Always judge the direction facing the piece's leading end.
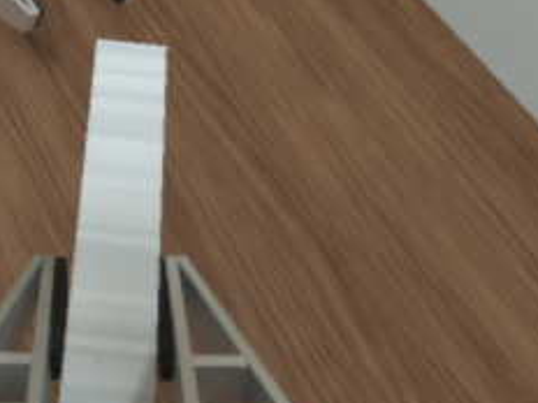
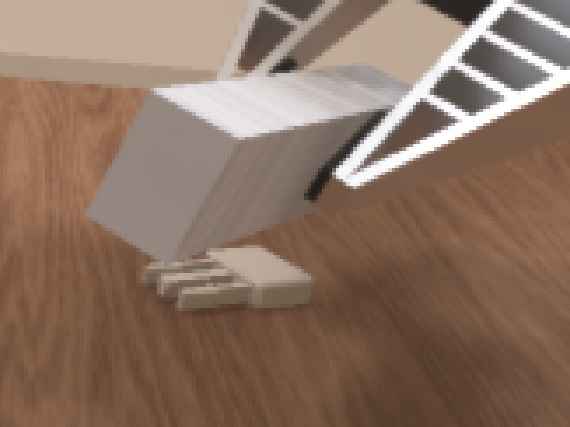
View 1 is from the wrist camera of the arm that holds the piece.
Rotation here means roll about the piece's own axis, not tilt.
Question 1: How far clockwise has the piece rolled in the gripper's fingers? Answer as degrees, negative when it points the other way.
-4
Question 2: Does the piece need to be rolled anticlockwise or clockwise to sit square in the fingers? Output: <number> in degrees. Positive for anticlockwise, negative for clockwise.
-4
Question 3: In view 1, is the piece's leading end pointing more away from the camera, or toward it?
Away
